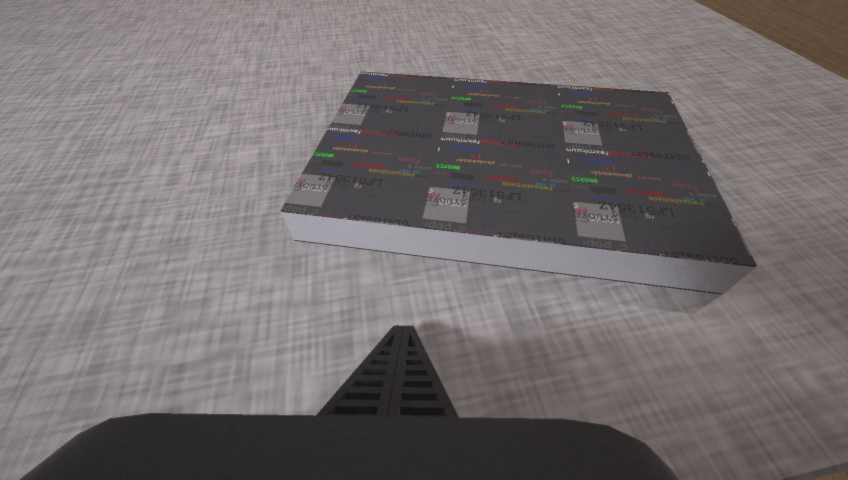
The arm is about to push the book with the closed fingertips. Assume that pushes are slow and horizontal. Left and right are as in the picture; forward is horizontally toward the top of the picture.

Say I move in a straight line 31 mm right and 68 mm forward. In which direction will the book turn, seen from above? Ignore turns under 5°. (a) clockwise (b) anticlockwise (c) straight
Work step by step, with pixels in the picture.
The push goes from (403, 332) to (473, 201).
In the picture, it goes mostly up.
The center of mass is at (501, 158).
The push's line passes through the center of mass.
Pushing up, through the center of mass, slides it with almost no turn.
Answer: c
